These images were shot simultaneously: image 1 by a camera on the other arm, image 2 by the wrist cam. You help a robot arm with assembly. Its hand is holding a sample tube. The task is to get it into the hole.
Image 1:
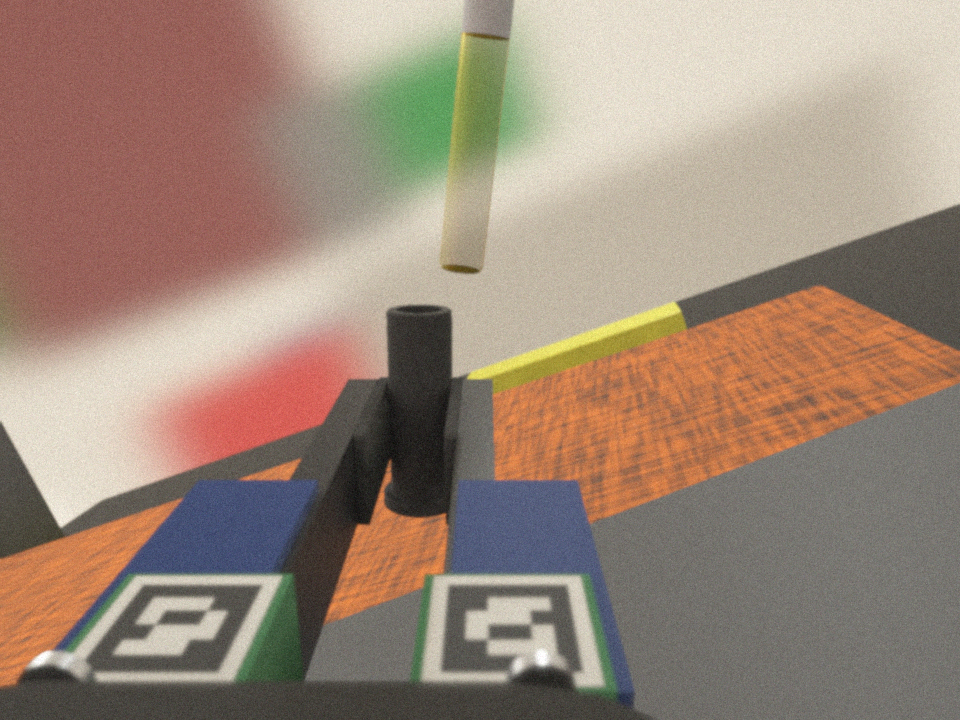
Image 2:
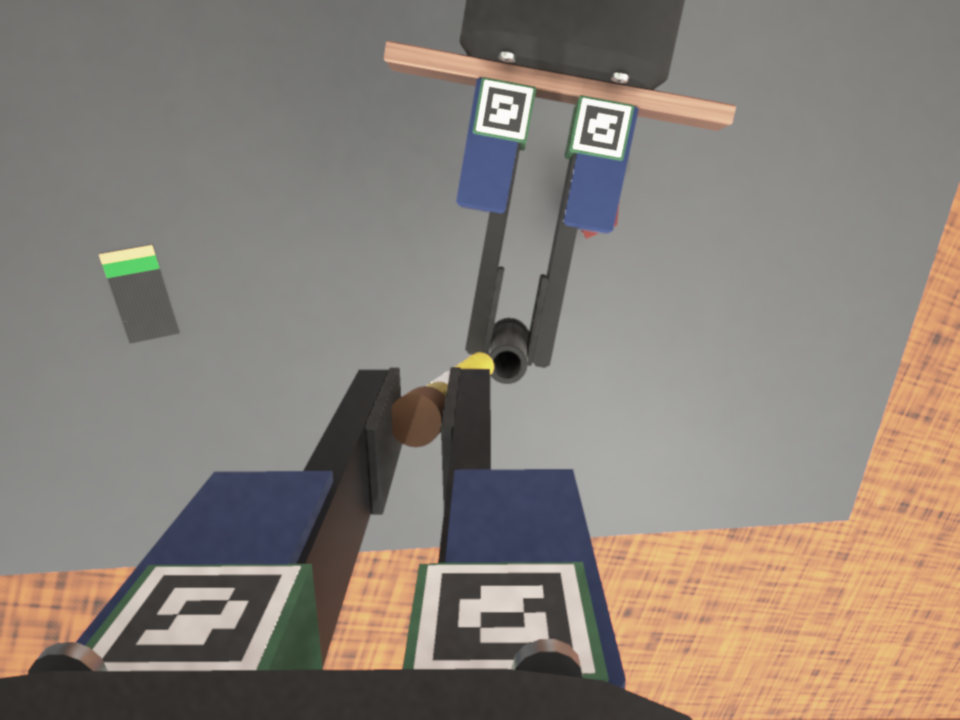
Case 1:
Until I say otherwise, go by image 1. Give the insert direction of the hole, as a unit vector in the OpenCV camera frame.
[-0.01, 0.97, 0.24]
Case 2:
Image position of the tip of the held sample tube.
(460, 269)
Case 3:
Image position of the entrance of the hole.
(419, 309)
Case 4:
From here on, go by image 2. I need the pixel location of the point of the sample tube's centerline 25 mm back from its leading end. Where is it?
(466, 377)
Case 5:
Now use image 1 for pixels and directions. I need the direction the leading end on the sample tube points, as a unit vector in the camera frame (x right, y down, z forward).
[-0.12, 0.93, 0.34]
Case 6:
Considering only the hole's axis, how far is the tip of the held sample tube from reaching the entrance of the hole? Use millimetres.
7.8 mm
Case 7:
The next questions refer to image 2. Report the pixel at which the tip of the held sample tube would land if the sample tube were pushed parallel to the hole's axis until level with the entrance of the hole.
(481, 359)
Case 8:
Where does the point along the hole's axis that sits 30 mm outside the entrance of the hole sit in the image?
(505, 391)
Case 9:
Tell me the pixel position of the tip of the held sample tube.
(480, 365)
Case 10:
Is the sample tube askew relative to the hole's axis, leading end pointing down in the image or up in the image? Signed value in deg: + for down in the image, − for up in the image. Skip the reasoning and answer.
7
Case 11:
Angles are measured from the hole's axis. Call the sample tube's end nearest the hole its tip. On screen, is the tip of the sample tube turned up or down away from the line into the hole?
down
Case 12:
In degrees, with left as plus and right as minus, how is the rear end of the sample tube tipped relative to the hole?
+5°
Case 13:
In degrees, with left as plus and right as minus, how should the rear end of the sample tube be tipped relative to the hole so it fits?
-5°
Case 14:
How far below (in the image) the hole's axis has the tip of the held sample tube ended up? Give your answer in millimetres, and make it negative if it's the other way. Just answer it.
-1.5
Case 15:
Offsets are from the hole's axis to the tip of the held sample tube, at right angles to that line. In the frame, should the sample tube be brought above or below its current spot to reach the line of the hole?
Below
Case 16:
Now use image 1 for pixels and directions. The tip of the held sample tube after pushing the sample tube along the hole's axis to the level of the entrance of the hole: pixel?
(460, 309)
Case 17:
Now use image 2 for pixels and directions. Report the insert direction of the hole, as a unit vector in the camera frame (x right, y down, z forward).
[0.05, -0.24, 0.97]
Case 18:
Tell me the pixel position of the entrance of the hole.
(507, 364)
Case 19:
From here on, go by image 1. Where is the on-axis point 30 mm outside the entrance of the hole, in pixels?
(416, 146)
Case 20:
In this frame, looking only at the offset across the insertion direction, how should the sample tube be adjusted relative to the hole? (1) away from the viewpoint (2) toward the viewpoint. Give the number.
1
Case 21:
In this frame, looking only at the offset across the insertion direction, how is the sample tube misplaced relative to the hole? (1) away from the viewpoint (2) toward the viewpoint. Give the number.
2
